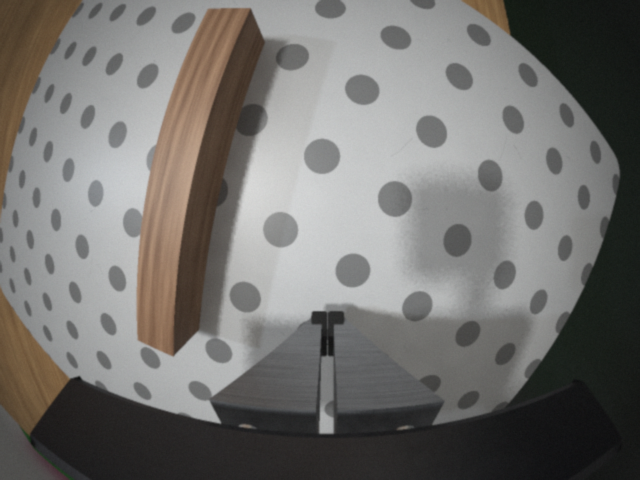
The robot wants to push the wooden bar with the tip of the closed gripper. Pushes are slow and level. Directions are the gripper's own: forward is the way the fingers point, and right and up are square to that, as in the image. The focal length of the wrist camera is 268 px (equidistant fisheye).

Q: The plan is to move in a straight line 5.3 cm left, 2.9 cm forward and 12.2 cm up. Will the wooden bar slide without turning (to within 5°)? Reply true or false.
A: false

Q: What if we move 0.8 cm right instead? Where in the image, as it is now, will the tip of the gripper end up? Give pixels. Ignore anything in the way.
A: (347, 321)

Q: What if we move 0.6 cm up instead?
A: (327, 311)

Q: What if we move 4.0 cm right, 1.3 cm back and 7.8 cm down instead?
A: (393, 430)

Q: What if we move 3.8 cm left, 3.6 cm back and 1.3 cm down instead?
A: (224, 401)

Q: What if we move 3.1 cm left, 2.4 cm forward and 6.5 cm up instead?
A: (256, 159)
